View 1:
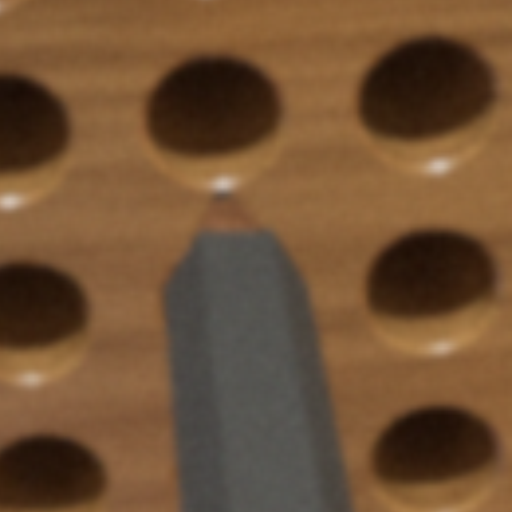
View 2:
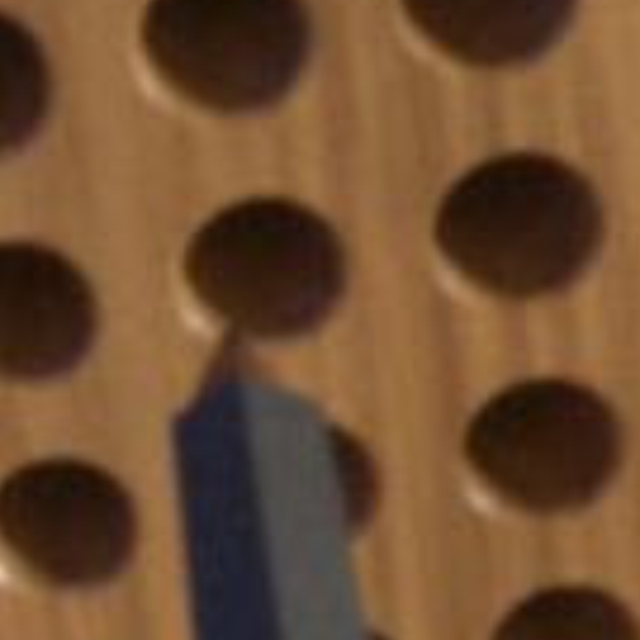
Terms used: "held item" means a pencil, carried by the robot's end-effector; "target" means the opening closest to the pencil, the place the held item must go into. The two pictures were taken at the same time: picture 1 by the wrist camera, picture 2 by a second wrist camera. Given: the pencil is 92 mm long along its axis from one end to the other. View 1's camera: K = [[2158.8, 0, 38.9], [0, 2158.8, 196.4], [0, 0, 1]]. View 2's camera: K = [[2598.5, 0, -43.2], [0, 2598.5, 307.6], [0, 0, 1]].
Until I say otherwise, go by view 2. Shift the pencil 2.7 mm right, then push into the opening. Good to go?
Yes. It's already straight, so go ahead.
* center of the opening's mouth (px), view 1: [214, 121]
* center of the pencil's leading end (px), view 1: [222, 194]
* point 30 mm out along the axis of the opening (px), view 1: [237, 304]
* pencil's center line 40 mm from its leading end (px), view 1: [263, 487]
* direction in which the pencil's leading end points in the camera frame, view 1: [0.01, -0.45, 0.90]
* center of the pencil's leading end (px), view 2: [230, 334]
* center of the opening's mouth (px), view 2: [261, 274]
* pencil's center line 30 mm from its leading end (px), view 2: [270, 587]
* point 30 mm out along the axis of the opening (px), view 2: [306, 502]
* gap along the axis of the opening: 7.7 mm
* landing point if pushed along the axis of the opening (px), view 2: [222, 282]
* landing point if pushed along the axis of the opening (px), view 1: [217, 152]
